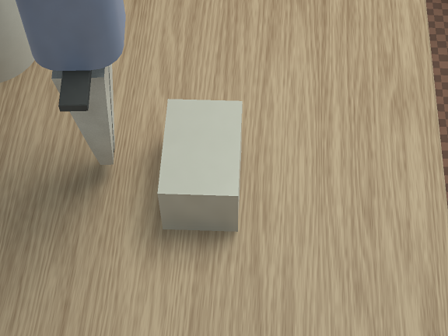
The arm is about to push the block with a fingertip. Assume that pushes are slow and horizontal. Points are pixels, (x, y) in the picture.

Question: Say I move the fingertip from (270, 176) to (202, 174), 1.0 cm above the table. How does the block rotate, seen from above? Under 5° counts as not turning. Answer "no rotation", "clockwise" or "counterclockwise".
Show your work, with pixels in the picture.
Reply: In the picture, it goes mostly left.
The center of mass is at (202, 164). Projected to the push's height, it's at (203, 175).
The push's line passes through the center of mass.
Pushing left, through the center of mass, slides it with almost no turn.
Answer: no rotation
